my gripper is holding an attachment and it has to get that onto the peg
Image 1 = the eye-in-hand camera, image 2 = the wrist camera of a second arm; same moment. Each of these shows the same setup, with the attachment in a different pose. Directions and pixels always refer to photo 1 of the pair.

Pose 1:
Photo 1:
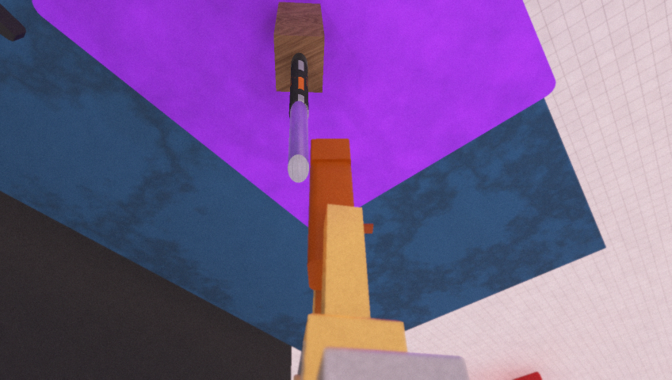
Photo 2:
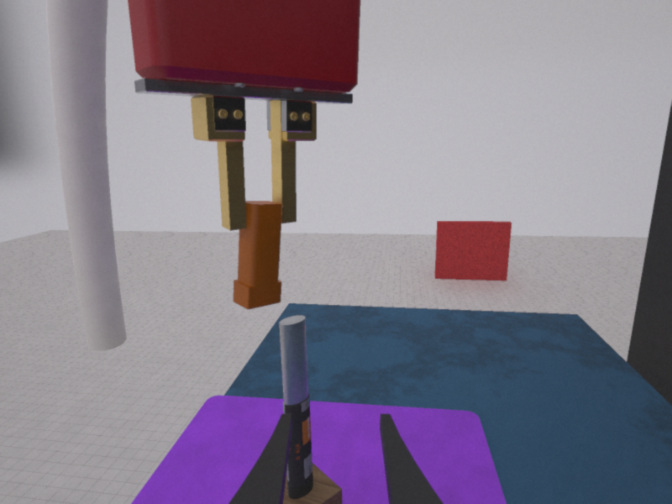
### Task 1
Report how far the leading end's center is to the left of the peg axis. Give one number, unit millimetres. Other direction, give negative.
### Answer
-15.8
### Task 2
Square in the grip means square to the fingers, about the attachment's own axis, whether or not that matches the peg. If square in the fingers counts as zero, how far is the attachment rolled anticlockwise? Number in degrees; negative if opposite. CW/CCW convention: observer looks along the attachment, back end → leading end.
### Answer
8
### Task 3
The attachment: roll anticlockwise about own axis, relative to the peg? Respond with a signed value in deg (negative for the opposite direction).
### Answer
3
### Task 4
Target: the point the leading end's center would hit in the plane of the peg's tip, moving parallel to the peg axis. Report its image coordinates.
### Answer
[328, 144]
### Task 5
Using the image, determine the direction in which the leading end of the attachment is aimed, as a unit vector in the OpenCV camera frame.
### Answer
[-0.03, -0.73, 0.68]

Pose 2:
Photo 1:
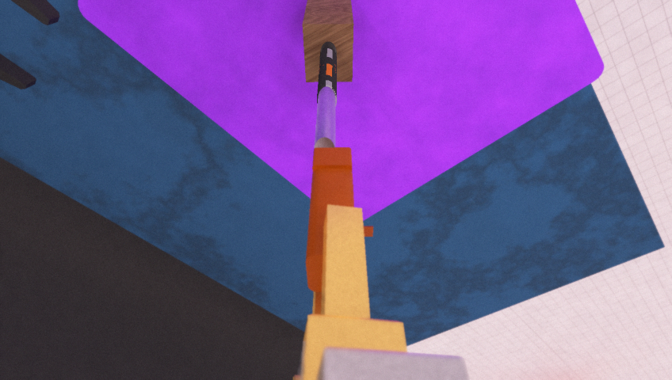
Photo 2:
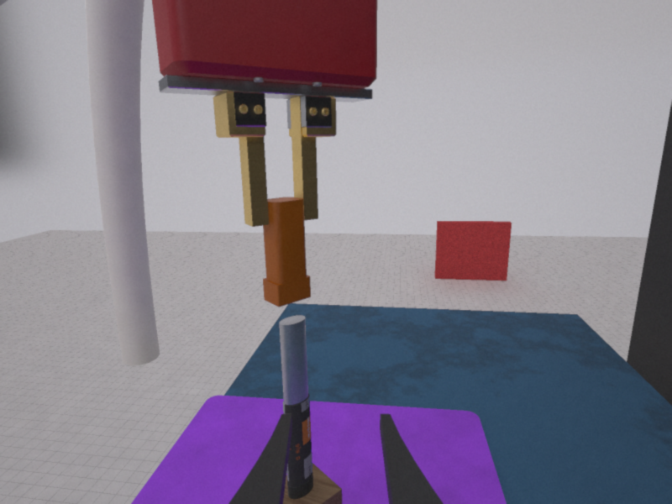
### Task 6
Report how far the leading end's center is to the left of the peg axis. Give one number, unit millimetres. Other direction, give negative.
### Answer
-4.2
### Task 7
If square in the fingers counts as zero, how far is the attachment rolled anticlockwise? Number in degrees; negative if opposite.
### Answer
9
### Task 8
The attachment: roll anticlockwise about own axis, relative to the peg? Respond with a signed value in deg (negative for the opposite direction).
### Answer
0
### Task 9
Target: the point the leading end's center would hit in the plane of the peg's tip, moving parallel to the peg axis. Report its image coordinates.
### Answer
[333, 152]
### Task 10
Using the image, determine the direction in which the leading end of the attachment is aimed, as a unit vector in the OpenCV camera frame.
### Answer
[0.00, -0.65, 0.76]

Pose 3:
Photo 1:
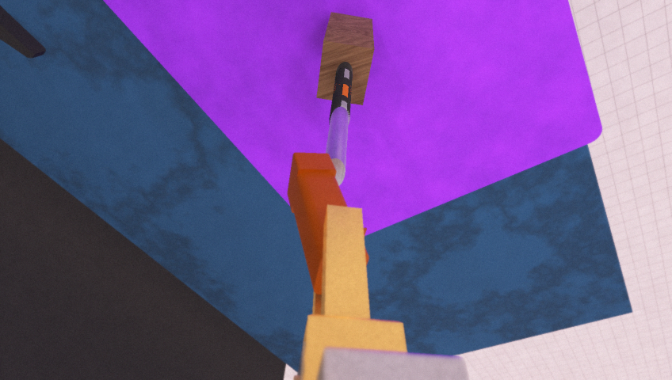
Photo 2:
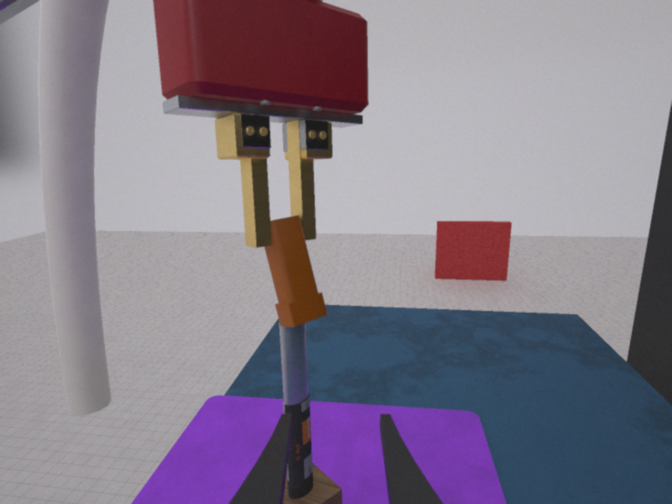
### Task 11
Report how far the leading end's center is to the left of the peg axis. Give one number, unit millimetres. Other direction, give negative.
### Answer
12.5
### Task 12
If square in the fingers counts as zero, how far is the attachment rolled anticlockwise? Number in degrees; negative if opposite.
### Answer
-4
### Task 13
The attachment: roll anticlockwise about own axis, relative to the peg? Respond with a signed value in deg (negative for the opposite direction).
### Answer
-3
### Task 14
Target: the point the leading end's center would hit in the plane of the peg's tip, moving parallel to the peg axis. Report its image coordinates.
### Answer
[308, 170]
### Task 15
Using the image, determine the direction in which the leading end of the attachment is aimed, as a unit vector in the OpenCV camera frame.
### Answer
[-0.25, -0.60, 0.76]

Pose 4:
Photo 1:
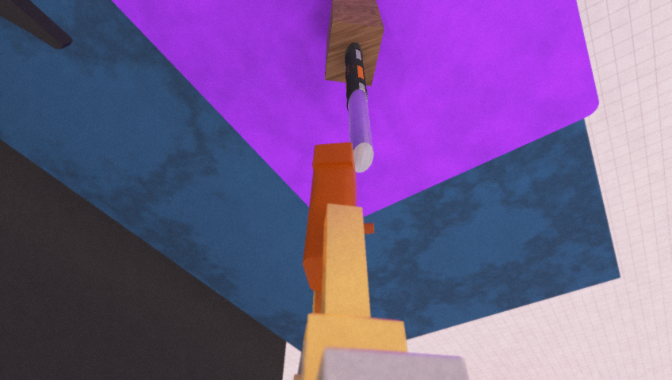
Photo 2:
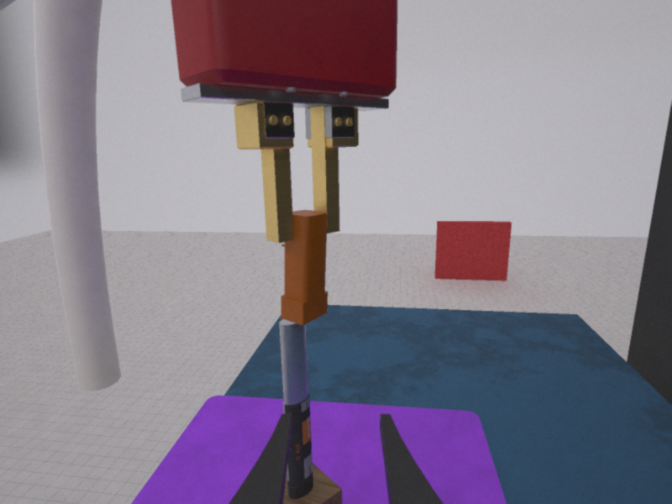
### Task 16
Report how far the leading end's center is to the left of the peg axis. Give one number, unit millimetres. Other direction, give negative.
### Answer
12.6
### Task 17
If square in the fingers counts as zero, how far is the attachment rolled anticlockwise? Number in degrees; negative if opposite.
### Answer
15
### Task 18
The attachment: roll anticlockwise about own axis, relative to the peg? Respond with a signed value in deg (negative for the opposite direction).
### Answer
15
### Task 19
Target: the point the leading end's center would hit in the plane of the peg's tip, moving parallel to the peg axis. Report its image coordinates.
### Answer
[336, 155]
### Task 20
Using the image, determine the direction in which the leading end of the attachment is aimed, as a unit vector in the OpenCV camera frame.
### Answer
[0.03, -0.69, 0.73]
